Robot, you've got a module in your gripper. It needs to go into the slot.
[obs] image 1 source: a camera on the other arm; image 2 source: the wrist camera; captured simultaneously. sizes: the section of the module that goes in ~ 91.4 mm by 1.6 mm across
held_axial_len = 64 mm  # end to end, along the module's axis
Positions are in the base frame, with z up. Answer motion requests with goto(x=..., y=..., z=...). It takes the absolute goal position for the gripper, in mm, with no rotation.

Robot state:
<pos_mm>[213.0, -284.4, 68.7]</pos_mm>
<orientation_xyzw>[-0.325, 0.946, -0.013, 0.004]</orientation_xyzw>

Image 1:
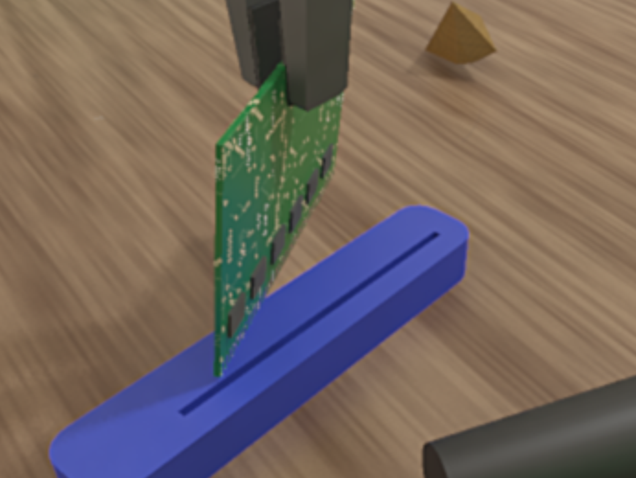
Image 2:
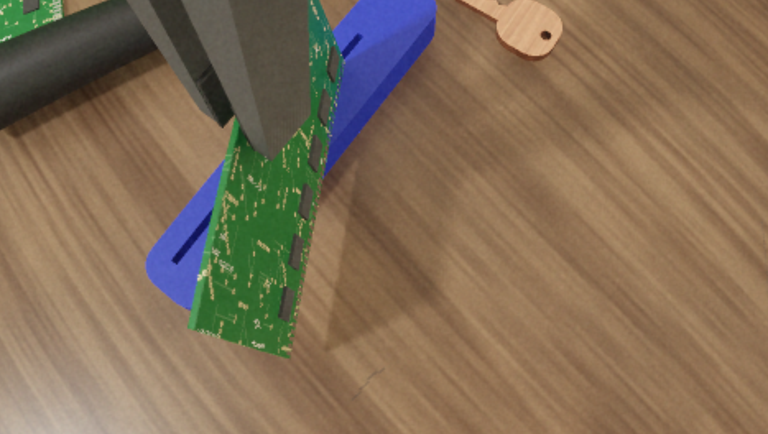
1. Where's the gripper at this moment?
[213.0, -284.4, 68.7]
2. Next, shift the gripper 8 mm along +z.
goto(x=213.0, y=-284.4, z=76.7)
